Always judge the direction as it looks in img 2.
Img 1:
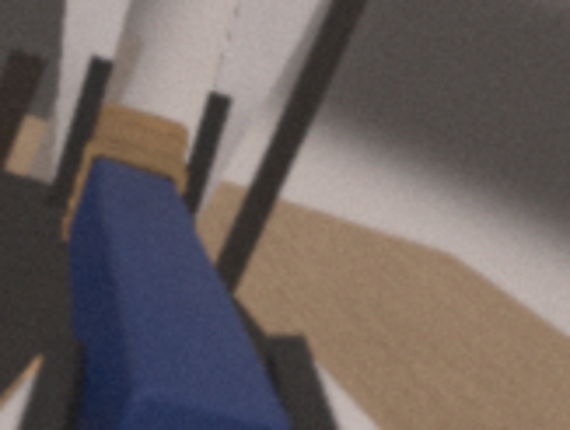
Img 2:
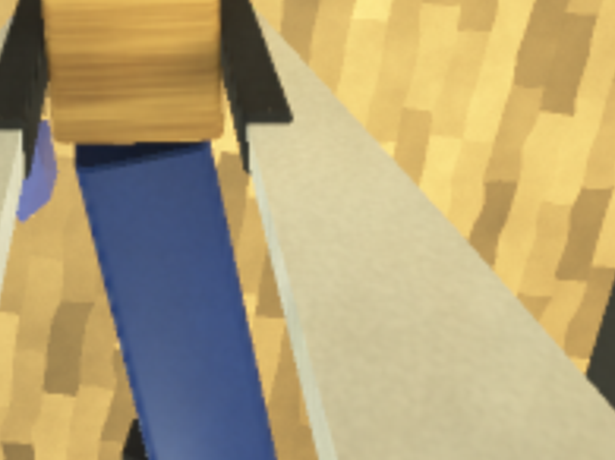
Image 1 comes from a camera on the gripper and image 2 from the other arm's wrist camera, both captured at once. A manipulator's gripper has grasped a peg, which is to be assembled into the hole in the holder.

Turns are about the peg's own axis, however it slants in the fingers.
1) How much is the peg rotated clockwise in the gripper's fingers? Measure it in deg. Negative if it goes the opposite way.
-23
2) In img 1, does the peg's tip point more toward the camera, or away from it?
away
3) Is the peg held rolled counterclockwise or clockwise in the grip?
counterclockwise
